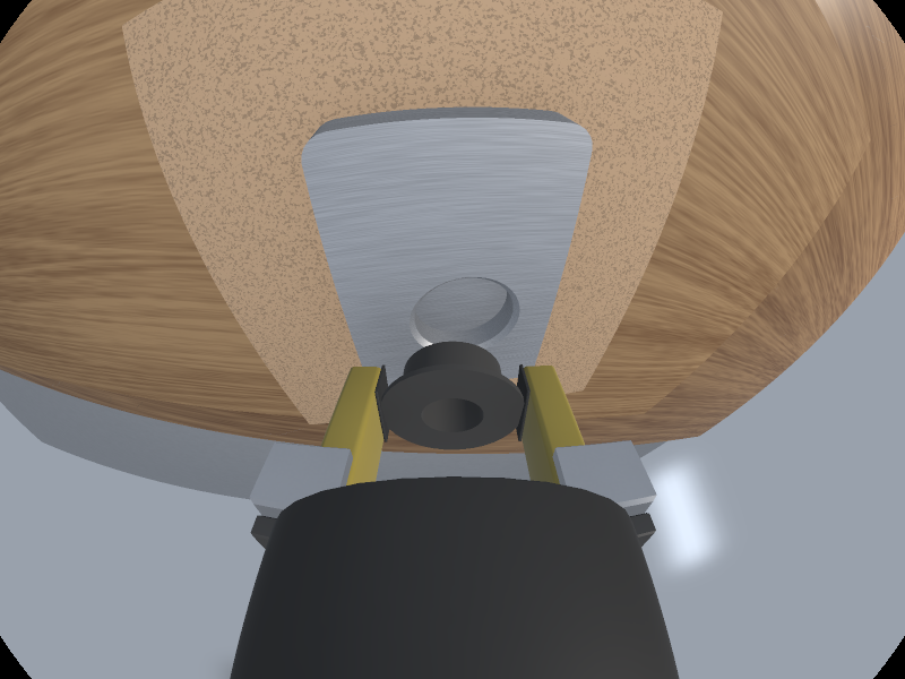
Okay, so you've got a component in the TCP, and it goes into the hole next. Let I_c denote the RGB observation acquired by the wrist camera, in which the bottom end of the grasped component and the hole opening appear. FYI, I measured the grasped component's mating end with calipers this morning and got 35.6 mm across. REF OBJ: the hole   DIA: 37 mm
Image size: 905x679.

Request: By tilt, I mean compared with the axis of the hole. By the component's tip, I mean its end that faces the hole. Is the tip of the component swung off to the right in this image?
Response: Yes.
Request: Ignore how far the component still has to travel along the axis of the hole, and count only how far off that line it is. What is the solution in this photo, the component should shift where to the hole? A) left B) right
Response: B
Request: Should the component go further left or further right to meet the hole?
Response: right
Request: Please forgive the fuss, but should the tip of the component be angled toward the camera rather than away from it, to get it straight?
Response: Yes
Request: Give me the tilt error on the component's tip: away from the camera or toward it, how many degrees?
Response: Away from the camera, 7°
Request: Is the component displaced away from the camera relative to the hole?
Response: Yes
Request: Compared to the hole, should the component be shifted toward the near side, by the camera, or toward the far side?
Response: Toward the near side, 11.6 mm.
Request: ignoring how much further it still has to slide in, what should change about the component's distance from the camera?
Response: make it closer
